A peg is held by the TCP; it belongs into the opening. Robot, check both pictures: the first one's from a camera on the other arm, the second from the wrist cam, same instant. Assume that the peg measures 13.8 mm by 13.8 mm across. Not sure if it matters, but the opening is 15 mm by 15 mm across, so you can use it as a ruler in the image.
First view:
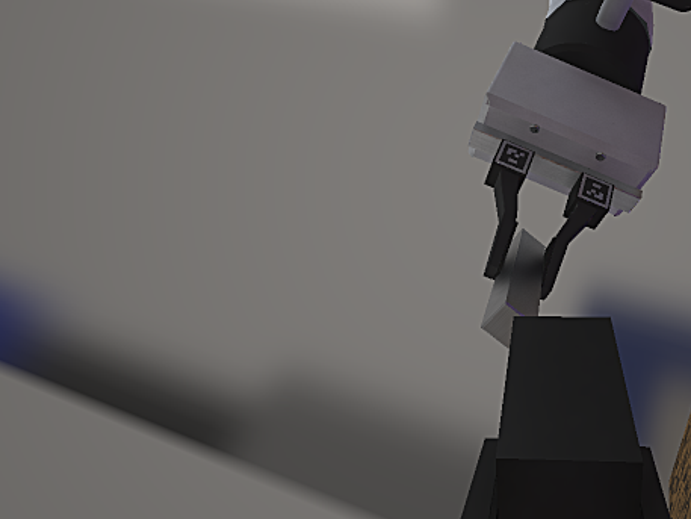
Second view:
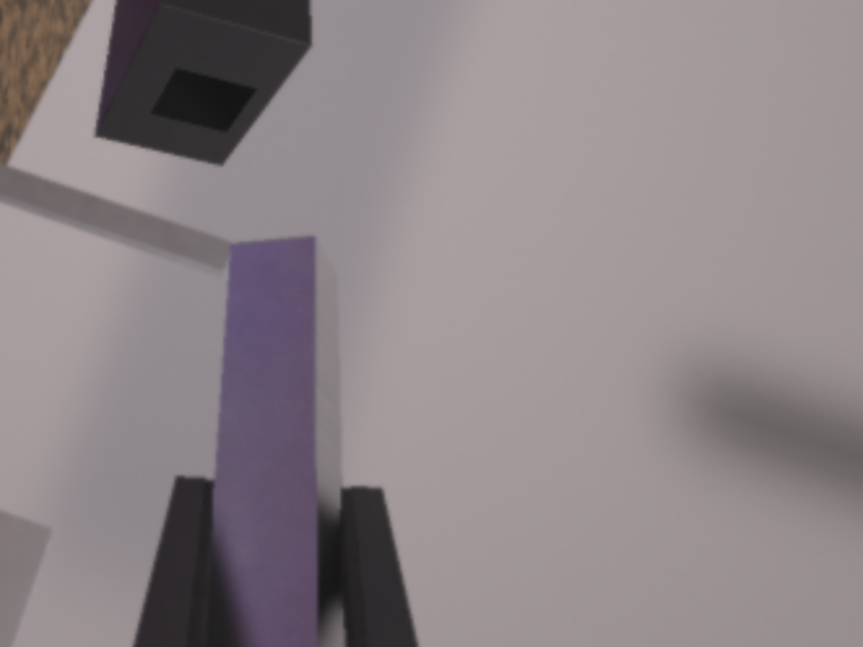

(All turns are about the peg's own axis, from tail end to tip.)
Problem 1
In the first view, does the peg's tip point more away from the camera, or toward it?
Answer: Toward
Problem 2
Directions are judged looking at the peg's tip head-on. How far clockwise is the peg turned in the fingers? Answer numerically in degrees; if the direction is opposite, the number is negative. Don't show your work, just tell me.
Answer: 17.4
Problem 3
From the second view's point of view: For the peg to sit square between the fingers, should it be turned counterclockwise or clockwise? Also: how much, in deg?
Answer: Clockwise, 17.4°
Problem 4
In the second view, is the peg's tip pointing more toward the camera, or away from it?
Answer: Away
